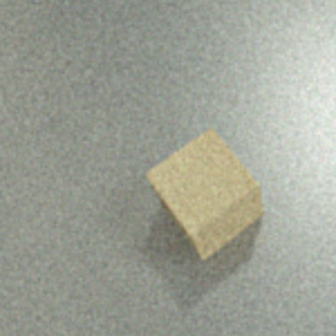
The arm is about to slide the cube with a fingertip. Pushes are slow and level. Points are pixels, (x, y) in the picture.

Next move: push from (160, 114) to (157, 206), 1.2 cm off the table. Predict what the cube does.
It slides, and turns counterclockwise by about 35° (seen from above).
